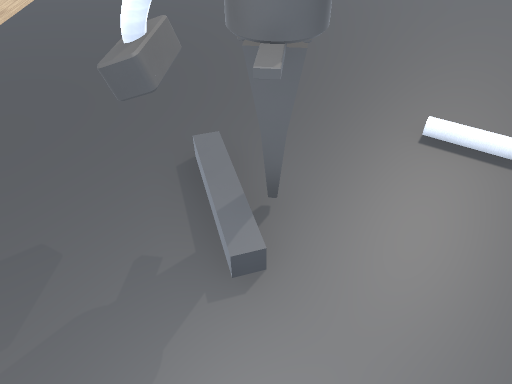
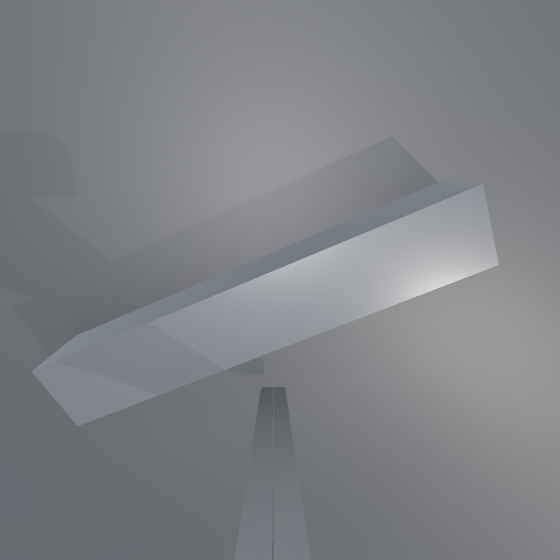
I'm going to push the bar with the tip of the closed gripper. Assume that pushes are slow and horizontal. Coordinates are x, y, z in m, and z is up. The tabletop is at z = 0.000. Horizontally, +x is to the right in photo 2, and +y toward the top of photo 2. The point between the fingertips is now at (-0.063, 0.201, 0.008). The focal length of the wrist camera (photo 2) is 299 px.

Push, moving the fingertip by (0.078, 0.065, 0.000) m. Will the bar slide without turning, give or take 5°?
Yes.

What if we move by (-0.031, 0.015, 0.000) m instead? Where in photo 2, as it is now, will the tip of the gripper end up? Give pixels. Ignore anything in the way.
(183, 357)
